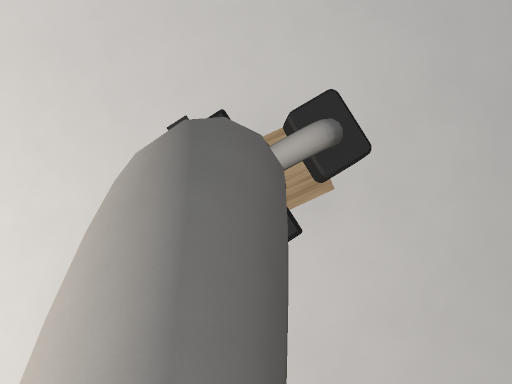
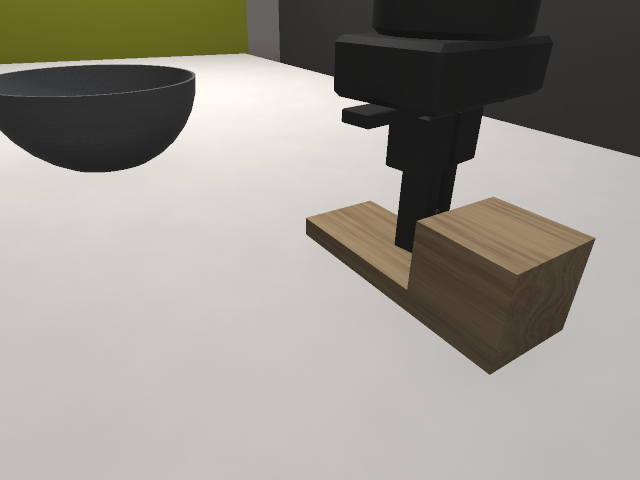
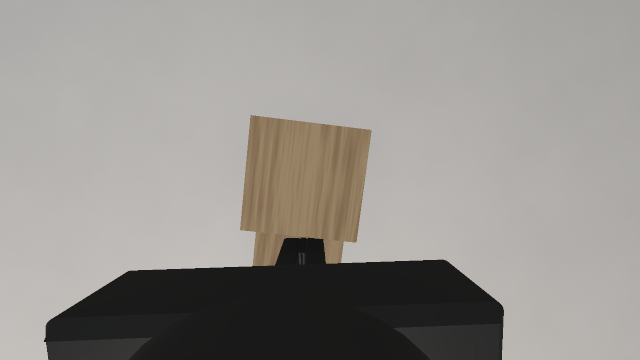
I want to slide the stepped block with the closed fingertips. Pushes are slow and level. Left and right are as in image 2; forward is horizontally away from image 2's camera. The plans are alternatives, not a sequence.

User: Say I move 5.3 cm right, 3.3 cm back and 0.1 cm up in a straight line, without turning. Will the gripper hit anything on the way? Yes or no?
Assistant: Yes

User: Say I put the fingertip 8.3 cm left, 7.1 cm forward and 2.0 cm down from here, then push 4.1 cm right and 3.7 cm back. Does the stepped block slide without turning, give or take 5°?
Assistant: Yes.

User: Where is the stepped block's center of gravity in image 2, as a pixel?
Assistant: (452, 265)

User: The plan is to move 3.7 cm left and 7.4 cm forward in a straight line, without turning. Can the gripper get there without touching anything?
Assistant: Yes

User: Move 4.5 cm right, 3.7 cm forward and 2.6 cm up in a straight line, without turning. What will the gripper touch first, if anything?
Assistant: Nothing

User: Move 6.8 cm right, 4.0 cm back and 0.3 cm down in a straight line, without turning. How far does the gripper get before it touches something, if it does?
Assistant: About 0.9 cm
